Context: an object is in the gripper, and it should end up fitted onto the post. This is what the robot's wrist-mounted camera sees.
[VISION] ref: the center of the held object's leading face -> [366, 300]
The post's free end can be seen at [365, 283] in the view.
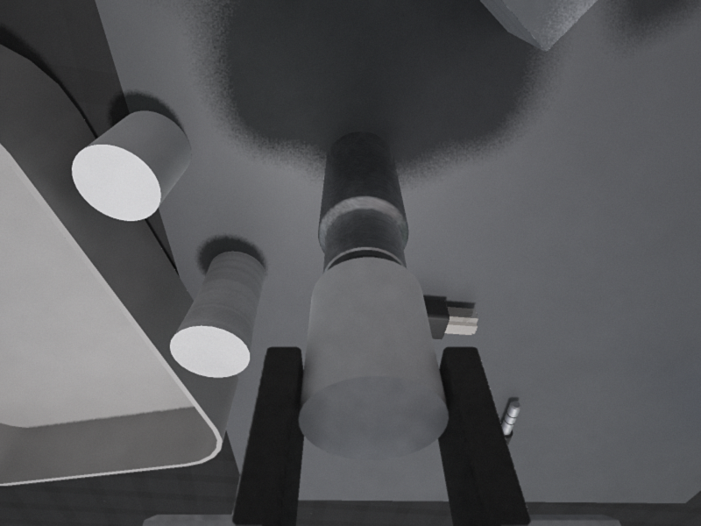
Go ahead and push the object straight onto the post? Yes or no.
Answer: Yes. It's lined up and straight, so guide it straight on.
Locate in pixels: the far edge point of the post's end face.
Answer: [366, 312]
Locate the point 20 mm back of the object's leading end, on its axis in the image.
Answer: [370, 369]
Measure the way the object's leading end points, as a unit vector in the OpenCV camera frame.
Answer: [0.00, -0.61, 0.79]
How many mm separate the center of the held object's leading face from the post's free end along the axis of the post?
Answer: 7 mm
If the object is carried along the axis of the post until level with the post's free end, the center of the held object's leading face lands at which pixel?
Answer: [366, 282]
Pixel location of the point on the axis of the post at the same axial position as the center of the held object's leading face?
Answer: [366, 301]
